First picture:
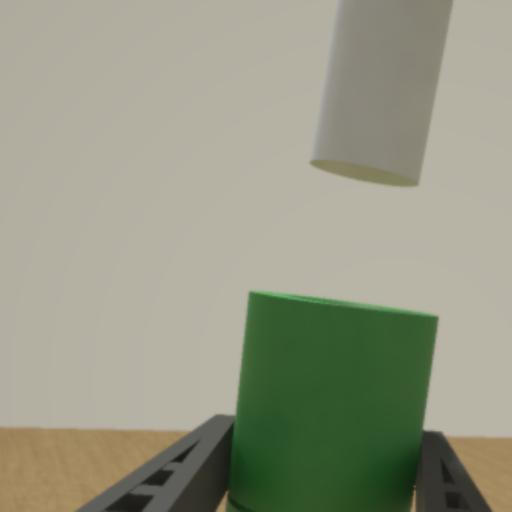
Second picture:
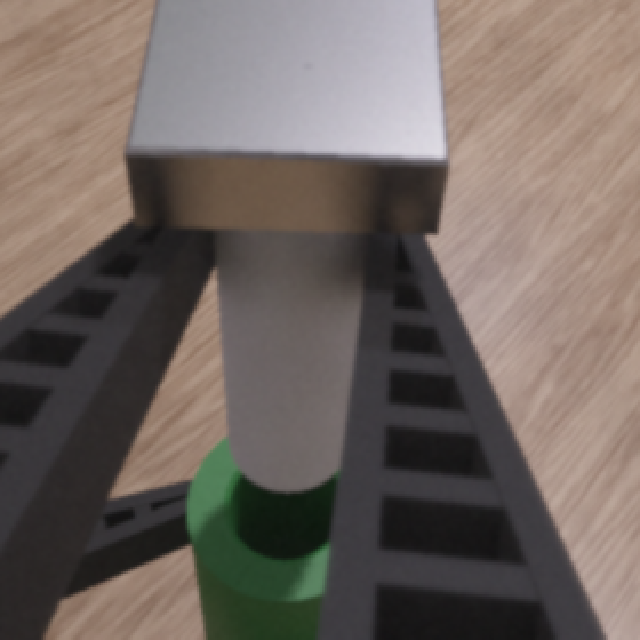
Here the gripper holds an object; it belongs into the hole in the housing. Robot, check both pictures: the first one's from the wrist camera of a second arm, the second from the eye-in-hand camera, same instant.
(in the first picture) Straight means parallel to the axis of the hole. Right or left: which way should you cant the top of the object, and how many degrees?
Left, 3 degrees
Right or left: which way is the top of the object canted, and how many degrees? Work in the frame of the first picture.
Right, 3 degrees
